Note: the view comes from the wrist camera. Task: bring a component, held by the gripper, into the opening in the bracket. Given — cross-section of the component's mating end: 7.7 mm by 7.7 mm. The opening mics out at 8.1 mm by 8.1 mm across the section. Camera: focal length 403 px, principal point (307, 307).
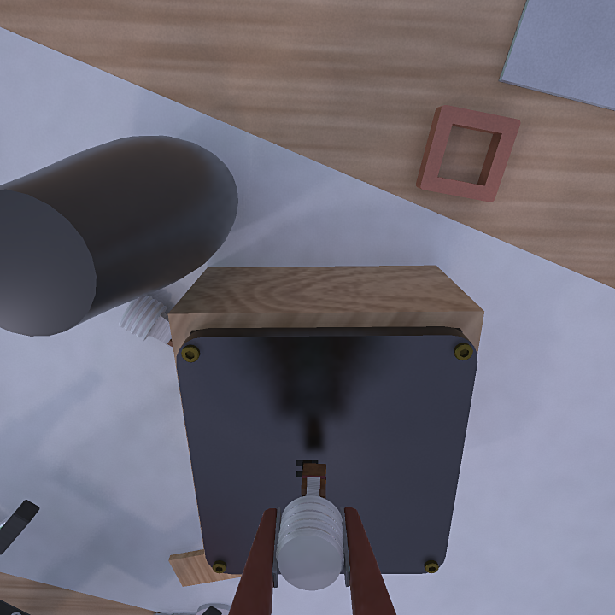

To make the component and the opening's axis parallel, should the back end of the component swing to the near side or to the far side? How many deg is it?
Far side, 6°

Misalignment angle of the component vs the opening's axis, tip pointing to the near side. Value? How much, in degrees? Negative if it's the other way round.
-6
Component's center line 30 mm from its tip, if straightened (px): (315, 554)

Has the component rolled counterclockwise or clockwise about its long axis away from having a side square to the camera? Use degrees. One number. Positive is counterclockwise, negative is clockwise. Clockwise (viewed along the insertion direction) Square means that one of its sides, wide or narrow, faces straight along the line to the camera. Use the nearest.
+3
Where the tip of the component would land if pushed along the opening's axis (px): (314, 457)

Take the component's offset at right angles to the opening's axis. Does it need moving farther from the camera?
Yes.

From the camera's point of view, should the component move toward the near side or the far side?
Toward the far side.
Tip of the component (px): (314, 472)

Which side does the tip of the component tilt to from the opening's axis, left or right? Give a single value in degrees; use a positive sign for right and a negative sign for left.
+3

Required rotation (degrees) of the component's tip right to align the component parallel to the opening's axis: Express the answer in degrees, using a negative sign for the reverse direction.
-3
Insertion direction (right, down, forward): [0.01, -0.37, 0.93]

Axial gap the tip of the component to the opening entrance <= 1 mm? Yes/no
No
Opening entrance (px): (307, 468)
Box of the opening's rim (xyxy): [295, 459, 318, 477]
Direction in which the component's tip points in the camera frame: [0.06, -0.28, 0.96]

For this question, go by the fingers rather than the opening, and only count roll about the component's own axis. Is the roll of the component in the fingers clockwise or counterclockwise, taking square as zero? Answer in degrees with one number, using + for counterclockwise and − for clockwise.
0
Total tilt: 6°
